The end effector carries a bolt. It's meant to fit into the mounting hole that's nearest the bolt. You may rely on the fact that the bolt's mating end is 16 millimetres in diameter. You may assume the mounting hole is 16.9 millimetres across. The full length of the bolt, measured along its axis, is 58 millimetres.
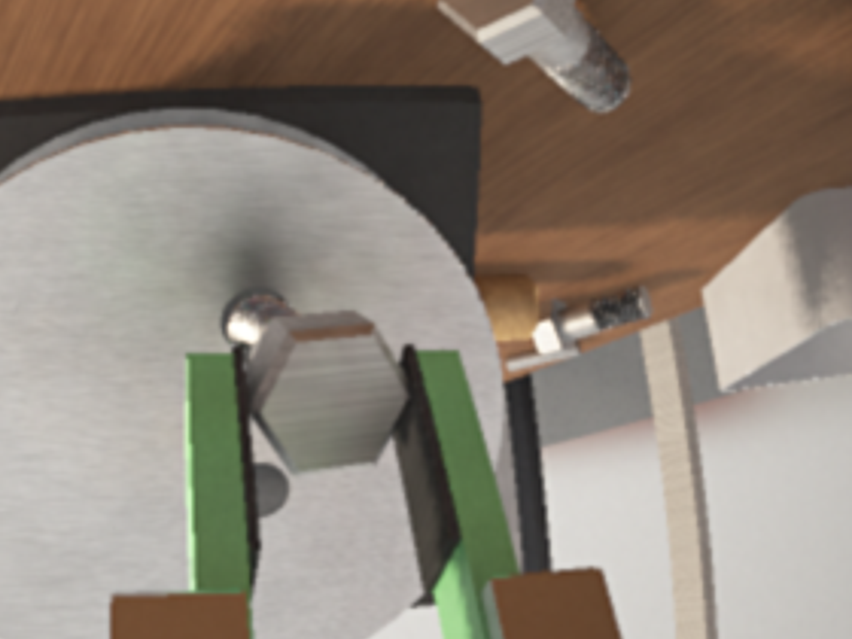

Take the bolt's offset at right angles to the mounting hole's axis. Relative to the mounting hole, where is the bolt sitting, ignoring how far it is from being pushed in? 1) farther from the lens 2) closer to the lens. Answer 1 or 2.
2
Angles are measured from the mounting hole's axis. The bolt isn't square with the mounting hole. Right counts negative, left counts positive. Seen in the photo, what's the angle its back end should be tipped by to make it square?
8°
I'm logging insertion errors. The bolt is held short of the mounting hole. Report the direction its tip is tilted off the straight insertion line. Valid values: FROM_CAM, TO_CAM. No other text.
FROM_CAM
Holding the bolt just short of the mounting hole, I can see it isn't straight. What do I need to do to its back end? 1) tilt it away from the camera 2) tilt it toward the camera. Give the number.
1
